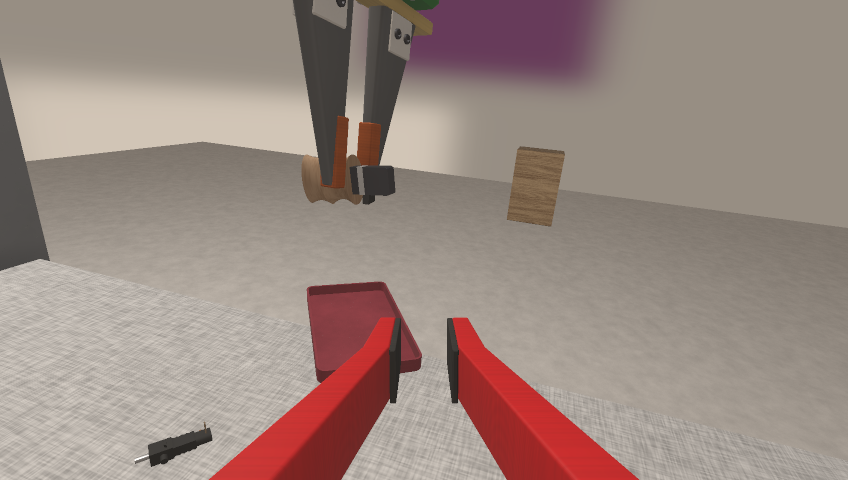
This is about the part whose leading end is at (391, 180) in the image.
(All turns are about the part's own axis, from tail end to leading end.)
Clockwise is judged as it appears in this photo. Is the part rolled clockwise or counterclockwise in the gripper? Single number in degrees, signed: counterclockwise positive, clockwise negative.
9
